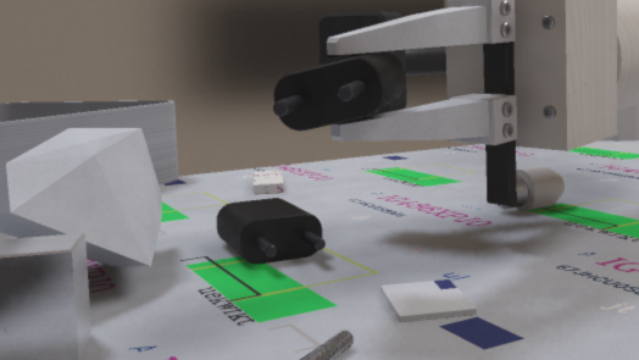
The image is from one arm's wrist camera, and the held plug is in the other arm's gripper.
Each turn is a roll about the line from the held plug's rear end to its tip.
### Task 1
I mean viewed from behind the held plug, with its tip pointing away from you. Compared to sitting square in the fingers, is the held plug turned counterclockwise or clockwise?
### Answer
Clockwise

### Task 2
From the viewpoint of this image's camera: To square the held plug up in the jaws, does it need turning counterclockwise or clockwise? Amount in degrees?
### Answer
Clockwise, 11.6°

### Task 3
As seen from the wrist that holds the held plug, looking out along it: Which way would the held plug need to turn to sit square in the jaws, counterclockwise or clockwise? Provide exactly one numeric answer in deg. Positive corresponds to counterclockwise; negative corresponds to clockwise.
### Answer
11.6

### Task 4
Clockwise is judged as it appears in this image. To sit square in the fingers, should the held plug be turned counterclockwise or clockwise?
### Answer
Clockwise
